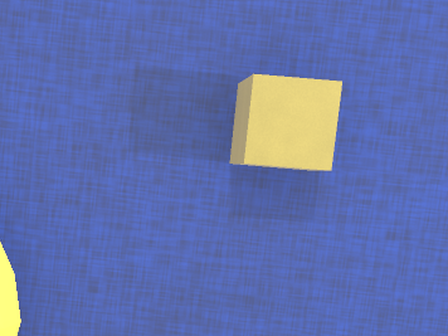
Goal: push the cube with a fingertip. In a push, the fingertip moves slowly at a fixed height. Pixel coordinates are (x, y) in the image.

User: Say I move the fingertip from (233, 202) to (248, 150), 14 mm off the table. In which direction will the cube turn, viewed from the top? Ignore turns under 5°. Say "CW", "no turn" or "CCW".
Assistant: CW
